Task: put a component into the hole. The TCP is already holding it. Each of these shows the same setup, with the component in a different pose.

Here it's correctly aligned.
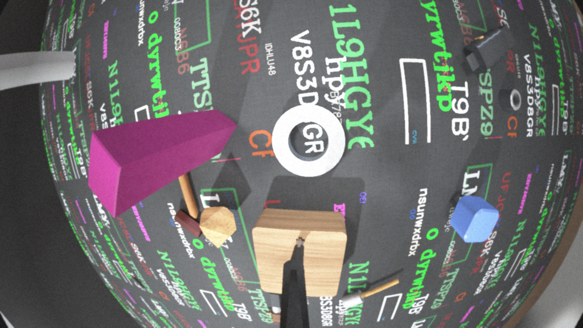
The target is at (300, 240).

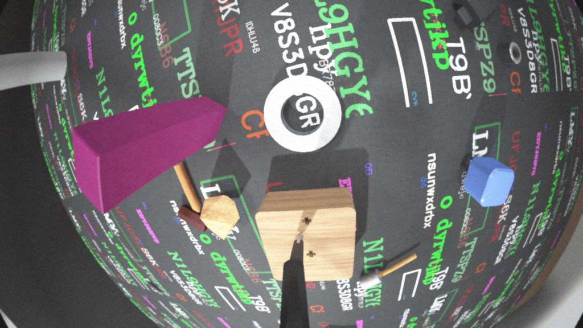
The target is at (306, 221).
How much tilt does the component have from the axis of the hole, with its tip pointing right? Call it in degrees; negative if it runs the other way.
-1
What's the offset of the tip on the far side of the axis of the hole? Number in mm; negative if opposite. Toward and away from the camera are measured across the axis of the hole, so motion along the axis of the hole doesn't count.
10.9
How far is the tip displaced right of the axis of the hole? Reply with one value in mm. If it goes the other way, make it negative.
-3.3

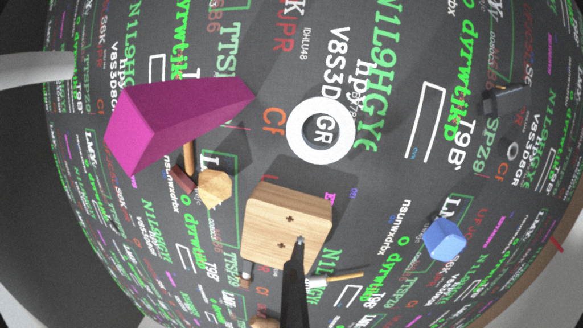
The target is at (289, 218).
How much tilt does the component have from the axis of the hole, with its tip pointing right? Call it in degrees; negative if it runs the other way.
0
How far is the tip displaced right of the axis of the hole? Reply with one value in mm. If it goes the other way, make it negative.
10.0

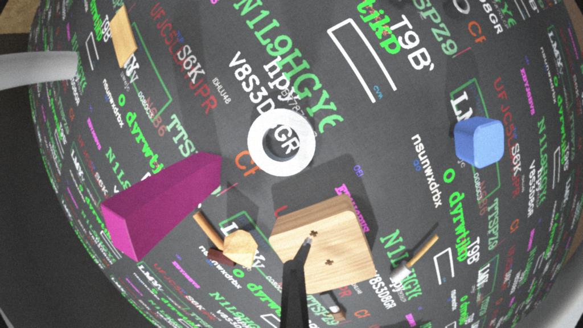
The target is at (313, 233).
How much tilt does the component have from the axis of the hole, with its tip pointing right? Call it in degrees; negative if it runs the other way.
13
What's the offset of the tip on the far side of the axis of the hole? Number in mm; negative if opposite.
-0.9
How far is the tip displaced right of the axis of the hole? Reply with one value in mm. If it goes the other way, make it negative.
-2.6

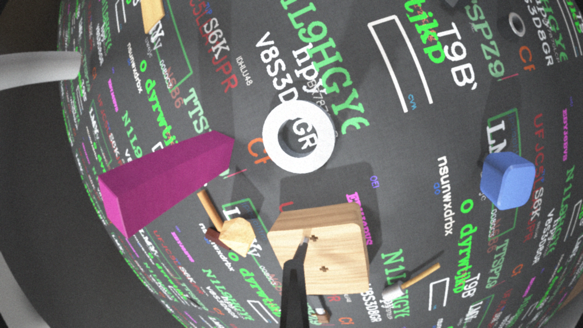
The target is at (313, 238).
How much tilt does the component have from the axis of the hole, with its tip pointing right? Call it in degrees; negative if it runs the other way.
-1
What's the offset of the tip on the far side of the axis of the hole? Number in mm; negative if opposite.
1.9
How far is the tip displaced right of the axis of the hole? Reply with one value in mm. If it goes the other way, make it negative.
-5.0

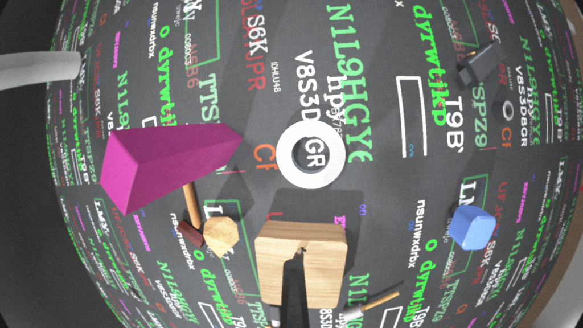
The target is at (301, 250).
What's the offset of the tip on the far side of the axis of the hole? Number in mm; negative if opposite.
0.2
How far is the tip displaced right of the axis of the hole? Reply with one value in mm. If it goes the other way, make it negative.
-1.2

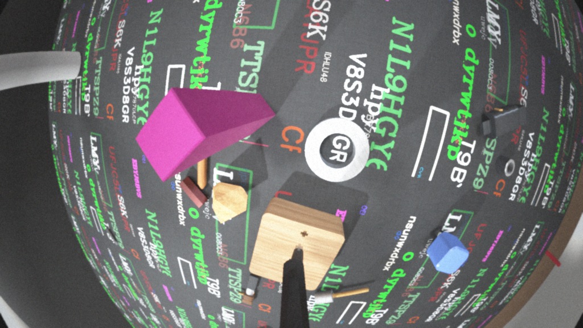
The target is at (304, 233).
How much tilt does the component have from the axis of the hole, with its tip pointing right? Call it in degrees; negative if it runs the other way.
0
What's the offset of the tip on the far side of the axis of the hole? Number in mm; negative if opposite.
-0.8
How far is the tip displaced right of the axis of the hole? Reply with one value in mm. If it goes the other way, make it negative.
-2.1

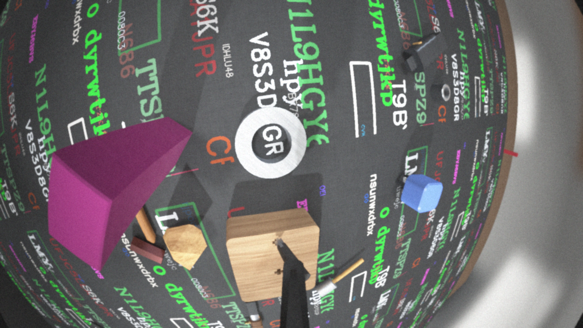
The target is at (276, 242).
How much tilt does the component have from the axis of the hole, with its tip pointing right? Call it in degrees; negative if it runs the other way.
-8
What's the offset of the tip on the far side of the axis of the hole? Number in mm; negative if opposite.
-3.3
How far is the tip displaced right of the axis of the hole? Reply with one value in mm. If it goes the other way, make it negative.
1.3
